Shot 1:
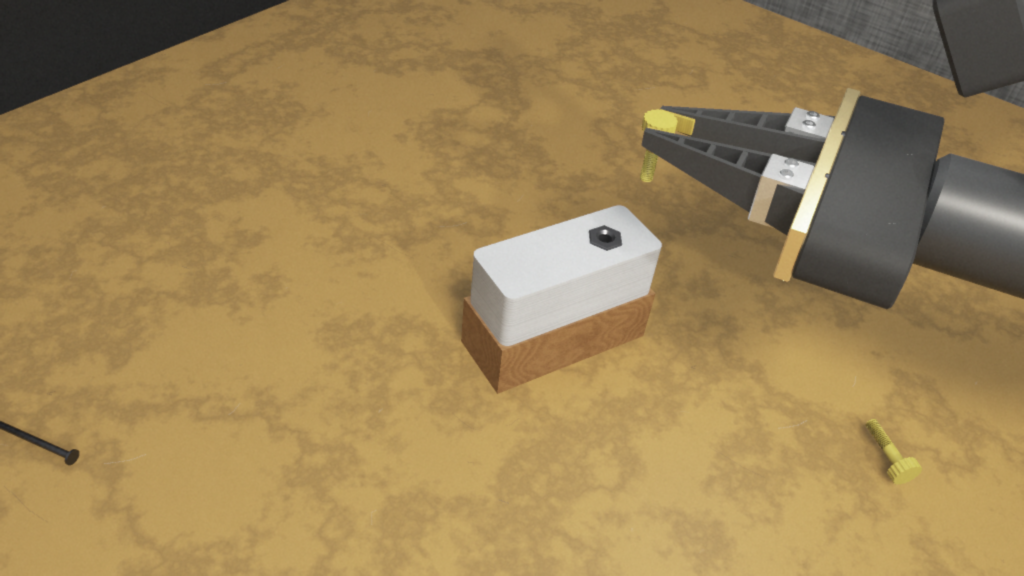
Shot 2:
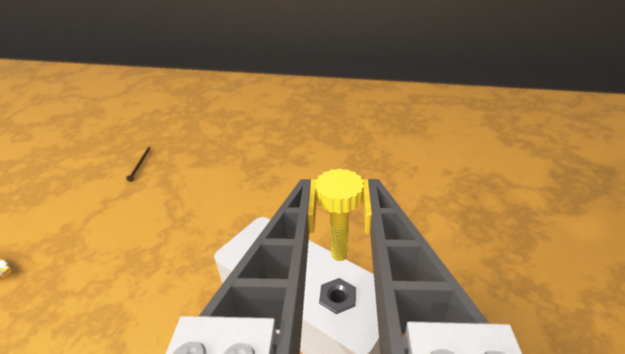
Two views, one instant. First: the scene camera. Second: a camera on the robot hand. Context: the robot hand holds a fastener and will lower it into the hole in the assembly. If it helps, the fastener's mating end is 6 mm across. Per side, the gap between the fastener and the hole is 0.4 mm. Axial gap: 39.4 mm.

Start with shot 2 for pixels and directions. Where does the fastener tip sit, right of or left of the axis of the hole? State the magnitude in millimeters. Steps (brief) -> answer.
Tip at x=339, y=254, hole at x=337, y=293
Gap along the axis ≈ 39.4 mm
Pushed straight in, it lands at x=339, y=319
Its miss has a component of 1.8 px right
Scale that way ≈ 2.38 px/mm
Offset = 1.8 / 2.38 = 0.8 mm
Answer: right, 0.8 mm
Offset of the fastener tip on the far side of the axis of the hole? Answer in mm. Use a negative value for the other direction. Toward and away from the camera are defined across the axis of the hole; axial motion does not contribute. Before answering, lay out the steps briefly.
Shot 2: tip at x=339, y=254, hole at x=337, y=293
Shot 1: tip at x=646, y=178, hole at x=605, y=236
Let g be the gap along the axis, d the offset away from shot 2's camera, and s the offset to the right in shot 2
s ≈ 0.8 mm
In shot 2 it looks 12.8 mm out along the axis: 0.58 g + 0.81 d = 12.8
In shot 1 it looks 12.2 mm across the axis (right is positive): -0.97 d + 0.24 s = 12.2
Solving: g = 39.4 mm, d = -12.4 mm
Answer: -12.4
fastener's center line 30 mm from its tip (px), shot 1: x=660, y=121
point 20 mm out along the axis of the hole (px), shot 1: x=612, y=203
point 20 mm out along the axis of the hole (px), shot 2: x=337, y=263
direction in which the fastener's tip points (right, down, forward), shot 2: [0.05, 0.80, 0.60]
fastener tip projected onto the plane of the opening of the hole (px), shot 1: x=630, y=244
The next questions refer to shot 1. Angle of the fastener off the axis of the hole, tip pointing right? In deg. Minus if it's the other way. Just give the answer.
0
